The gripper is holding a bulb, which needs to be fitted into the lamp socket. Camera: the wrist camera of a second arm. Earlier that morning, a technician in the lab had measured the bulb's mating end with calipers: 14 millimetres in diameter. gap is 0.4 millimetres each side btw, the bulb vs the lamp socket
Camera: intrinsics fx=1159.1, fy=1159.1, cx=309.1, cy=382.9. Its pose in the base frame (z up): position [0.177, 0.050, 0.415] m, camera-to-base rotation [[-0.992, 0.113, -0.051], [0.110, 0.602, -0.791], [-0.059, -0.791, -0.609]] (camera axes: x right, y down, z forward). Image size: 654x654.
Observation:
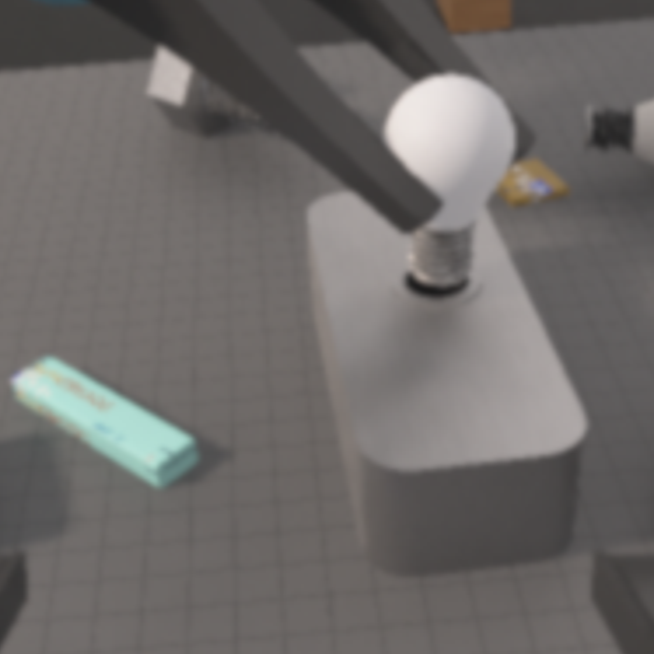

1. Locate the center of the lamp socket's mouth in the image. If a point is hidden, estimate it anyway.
[436, 280]
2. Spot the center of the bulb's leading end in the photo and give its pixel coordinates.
[440, 268]
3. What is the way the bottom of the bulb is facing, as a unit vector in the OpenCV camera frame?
[0.01, 0.79, 0.62]
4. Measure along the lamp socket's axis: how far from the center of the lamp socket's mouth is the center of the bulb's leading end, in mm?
4.5 mm
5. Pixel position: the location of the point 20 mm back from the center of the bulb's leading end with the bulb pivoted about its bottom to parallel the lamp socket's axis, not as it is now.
[441, 186]
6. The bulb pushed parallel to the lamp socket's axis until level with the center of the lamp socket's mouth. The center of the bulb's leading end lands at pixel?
[440, 286]
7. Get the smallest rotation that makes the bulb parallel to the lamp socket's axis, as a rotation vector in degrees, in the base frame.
[1, 2, 0]
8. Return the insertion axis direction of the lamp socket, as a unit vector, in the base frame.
[0.00, 0.00, -1.00]
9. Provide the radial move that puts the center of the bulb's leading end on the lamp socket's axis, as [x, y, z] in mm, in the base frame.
[0.4, -2.6, 0.0]
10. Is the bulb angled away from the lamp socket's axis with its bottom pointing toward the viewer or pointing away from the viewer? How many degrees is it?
0°
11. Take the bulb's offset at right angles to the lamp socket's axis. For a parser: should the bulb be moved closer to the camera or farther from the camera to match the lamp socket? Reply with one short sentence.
It should be moved farther from the camera.
